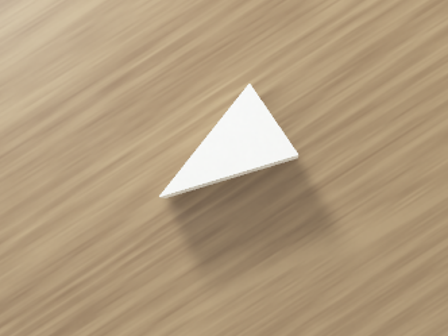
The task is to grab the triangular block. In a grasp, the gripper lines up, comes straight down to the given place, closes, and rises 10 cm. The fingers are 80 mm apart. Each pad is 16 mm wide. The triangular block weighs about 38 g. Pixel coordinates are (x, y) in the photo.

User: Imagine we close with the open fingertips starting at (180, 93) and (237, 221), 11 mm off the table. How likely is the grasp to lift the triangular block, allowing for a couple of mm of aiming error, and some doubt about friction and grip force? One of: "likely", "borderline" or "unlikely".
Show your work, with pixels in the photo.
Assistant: Way in: clear.
The fingers overlap it by 12 mm from their tips.
Width at the pads: 26 mm
Once gripped, the pads press on it about 15° from head-on.
Weight: about 38 g
Center of mass: (237, 146), 17 mm horizontally from the middle of where it's gripped
The pads can hold that.
Answer: likely
